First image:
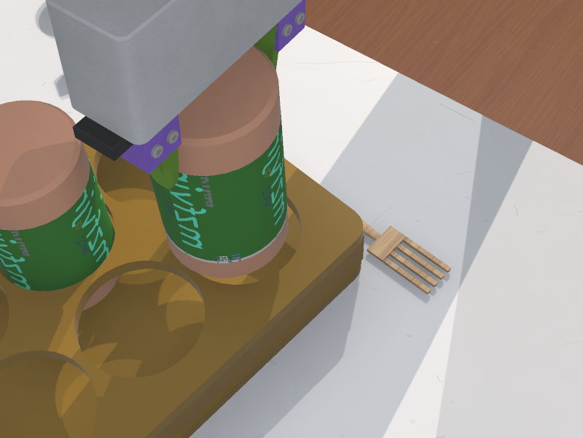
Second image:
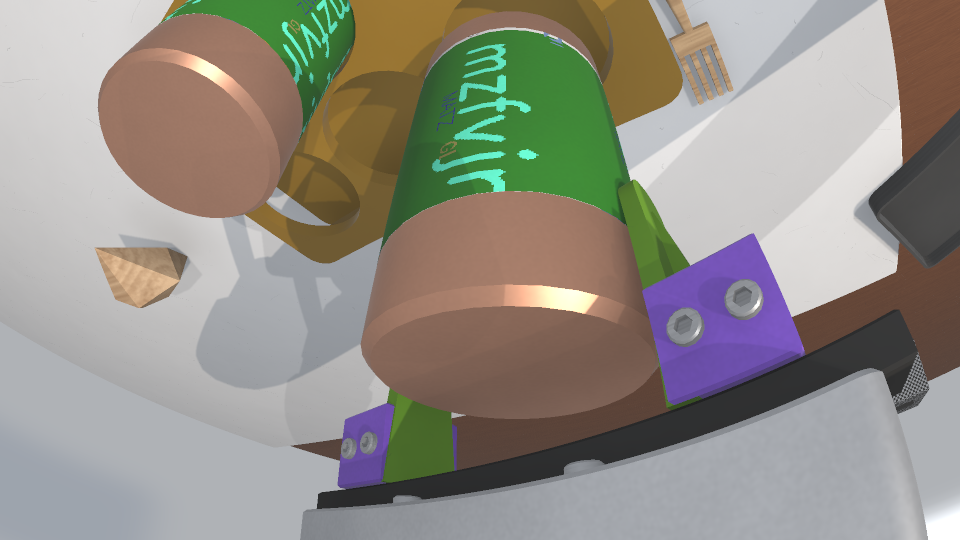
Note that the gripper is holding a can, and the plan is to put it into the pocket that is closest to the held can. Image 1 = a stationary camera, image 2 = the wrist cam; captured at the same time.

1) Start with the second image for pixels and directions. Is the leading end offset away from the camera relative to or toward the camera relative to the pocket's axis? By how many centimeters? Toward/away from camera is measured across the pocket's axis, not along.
Away, 0.54 cm

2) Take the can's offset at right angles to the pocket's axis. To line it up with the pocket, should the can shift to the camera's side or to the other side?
the camera's side

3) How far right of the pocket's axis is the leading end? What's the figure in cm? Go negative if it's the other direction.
-0.57
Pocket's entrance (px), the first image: (239, 230)
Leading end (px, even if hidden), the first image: (227, 227)
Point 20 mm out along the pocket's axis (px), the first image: (235, 206)
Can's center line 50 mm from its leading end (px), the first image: (216, 159)
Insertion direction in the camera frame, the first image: [0.04, 0.55, 0.83]
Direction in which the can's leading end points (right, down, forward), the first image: [0.04, 0.55, 0.83]
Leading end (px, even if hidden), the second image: (512, 87)
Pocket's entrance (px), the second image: (527, 54)
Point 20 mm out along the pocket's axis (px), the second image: (530, 83)
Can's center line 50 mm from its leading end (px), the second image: (513, 196)
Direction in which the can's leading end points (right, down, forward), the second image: [0.06, -0.82, 0.58]
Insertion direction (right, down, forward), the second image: [0.06, -0.82, 0.58]
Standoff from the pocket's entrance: 1.32 cm
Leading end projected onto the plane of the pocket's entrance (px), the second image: (511, 68)
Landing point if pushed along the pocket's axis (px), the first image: (230, 242)

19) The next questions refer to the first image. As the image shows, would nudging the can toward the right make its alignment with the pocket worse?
No
